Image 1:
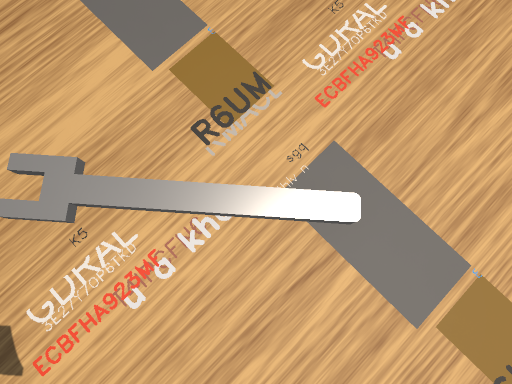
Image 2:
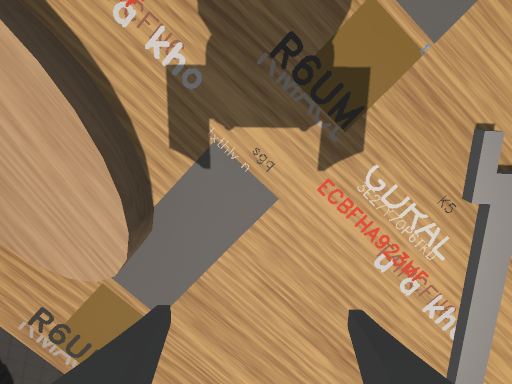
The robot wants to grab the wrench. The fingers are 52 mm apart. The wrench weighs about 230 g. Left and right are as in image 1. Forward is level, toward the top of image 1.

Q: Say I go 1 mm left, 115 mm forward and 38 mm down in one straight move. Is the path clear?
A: Yes
